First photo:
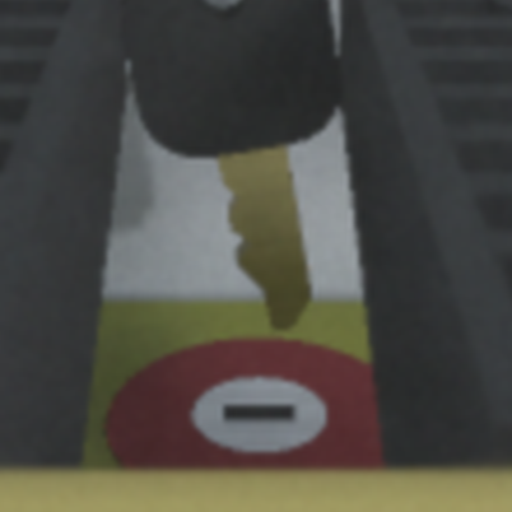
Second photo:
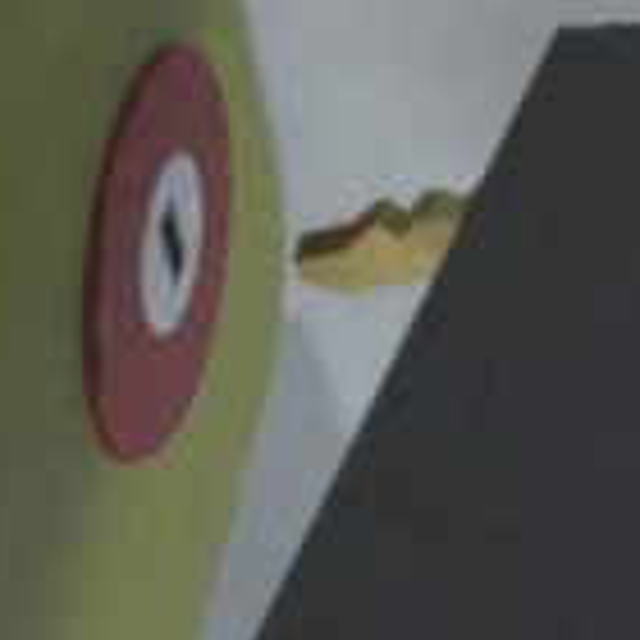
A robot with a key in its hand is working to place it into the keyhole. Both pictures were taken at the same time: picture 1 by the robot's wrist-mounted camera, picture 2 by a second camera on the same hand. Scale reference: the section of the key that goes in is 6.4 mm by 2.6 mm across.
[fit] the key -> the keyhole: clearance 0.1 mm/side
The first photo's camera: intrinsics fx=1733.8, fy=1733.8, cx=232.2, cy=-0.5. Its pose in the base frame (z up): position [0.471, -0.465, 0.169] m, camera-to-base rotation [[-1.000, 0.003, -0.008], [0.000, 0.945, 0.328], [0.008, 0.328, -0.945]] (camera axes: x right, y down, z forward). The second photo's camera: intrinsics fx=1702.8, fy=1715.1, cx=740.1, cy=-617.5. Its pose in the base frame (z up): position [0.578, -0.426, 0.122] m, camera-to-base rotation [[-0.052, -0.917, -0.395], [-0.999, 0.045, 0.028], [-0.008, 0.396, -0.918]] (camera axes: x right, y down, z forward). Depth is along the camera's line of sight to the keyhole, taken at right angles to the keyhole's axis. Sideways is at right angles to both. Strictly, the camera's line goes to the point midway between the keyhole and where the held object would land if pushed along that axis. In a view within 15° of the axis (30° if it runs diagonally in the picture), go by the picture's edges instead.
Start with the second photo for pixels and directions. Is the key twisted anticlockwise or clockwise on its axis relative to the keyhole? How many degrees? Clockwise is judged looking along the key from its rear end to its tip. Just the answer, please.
0°
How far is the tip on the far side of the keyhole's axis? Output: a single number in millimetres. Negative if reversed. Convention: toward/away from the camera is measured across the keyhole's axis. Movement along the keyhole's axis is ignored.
1.6
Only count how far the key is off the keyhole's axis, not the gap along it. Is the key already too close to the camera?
No
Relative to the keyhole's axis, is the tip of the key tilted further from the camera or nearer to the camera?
further
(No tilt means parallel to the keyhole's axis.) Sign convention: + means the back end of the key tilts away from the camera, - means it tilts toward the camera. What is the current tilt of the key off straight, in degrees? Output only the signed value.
-7
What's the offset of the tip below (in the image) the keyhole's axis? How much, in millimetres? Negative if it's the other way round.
1.3
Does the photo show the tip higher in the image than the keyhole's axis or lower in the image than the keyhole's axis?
lower
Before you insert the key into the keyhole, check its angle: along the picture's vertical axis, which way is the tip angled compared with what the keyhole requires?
Down
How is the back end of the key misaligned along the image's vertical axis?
Tilted up
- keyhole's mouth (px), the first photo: (259, 413)
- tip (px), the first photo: (282, 323)
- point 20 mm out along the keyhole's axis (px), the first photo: (261, 221)
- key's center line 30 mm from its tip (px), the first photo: (226, 18)
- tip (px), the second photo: (299, 257)
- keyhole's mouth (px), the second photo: (172, 242)
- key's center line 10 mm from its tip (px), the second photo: (423, 235)
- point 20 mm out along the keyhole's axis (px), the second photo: (429, 234)
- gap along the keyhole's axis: 9.6 mm
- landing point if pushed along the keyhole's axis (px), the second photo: (177, 260)
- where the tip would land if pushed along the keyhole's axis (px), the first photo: (281, 413)
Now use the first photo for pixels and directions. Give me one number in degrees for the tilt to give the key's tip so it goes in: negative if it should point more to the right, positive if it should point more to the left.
+10°
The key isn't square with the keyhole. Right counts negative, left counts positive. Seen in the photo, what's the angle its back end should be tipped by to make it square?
-10°
